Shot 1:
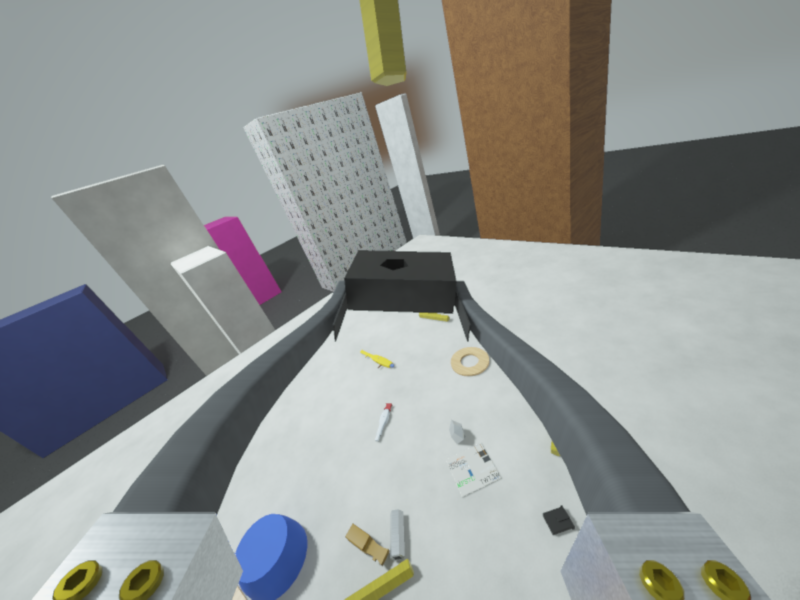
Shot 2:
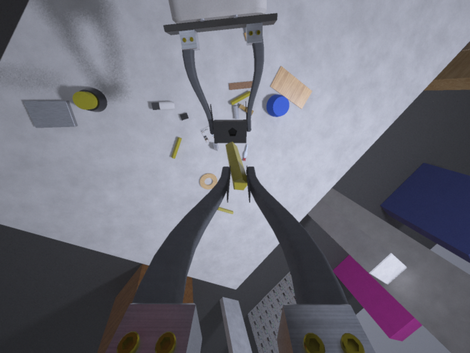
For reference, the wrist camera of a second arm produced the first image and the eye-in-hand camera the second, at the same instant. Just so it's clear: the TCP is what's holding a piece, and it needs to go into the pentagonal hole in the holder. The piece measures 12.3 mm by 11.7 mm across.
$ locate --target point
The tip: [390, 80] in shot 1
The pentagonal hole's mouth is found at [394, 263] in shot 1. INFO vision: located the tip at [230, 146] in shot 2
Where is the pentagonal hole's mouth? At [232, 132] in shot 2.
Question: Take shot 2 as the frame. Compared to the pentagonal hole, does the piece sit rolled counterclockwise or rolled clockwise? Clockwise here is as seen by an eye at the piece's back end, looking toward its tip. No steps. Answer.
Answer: Clockwise
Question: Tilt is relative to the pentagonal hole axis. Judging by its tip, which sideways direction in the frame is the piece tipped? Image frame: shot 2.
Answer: Left
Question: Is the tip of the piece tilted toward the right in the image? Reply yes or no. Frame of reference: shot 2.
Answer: no
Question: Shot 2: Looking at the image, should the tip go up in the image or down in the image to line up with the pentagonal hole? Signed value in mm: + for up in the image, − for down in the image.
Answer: 0
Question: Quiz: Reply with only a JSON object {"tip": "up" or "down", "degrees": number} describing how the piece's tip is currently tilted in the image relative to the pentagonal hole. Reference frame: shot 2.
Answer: {"tip": "up", "degrees": 9}
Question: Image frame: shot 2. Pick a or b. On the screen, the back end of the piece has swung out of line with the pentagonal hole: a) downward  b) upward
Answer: a
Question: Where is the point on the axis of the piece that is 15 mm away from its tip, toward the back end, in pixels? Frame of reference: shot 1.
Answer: [383, 23]
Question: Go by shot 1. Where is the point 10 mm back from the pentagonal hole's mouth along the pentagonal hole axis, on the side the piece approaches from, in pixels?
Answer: [394, 242]
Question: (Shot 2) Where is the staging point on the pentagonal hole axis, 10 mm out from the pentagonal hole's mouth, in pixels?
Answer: [232, 134]
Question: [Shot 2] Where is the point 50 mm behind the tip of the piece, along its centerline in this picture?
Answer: [237, 175]
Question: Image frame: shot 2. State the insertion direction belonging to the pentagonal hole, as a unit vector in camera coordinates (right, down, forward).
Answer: [0.01, -0.43, 0.90]
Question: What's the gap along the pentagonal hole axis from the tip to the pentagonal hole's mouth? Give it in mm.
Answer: 67 mm
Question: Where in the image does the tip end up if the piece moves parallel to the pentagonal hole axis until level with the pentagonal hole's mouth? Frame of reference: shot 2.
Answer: [232, 132]
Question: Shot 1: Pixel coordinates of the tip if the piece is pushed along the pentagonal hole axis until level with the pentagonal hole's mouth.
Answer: [394, 263]
